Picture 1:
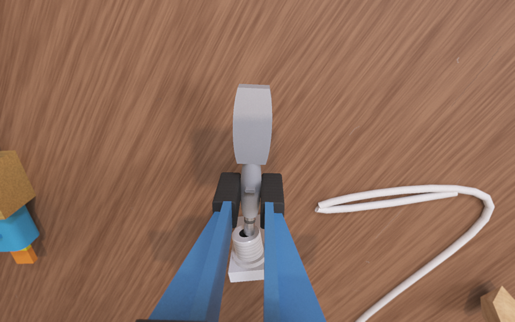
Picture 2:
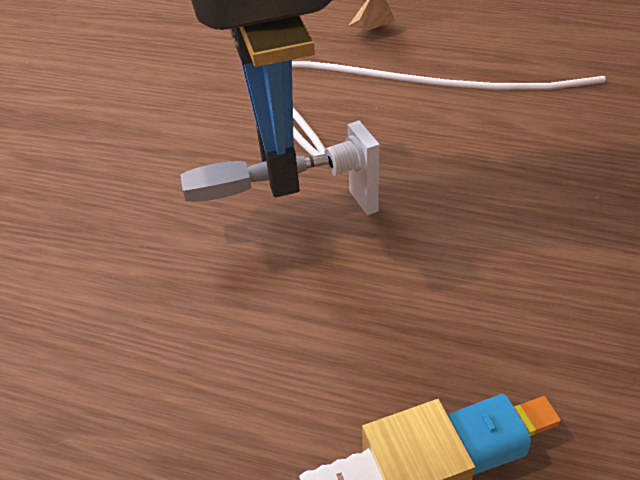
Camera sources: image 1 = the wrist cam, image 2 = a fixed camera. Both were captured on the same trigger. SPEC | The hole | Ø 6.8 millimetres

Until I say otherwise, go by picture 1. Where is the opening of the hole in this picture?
(245, 232)
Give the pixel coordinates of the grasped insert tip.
(249, 232)
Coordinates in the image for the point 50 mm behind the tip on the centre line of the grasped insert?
(252, 146)
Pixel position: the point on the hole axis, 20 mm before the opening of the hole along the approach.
(239, 202)
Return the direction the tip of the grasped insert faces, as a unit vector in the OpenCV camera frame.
[-0.04, 0.90, 0.44]
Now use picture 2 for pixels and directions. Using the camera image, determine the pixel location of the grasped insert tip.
(327, 158)
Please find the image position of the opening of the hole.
(330, 162)
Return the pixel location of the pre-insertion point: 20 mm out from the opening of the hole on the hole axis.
(296, 173)
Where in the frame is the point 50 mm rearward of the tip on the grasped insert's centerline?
(235, 177)
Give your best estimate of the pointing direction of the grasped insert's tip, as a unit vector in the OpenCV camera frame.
[0.97, -0.21, 0.12]
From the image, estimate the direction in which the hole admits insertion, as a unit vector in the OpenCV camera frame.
[0.91, -0.33, 0.25]
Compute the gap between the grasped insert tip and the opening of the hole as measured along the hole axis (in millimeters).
0.7 mm
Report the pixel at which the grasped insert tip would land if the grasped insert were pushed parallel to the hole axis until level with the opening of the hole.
(328, 158)
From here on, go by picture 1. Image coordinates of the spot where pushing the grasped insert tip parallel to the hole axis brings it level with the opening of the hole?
(249, 233)
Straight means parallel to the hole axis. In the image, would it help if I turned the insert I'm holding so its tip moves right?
Yes
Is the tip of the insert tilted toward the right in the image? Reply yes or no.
no
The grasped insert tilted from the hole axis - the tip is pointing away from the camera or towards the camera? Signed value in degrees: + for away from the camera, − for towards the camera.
2
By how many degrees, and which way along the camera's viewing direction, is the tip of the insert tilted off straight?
2° away from the camera
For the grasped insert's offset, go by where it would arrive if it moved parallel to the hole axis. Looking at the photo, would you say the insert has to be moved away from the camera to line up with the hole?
Yes
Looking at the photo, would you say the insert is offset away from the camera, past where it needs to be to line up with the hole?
No
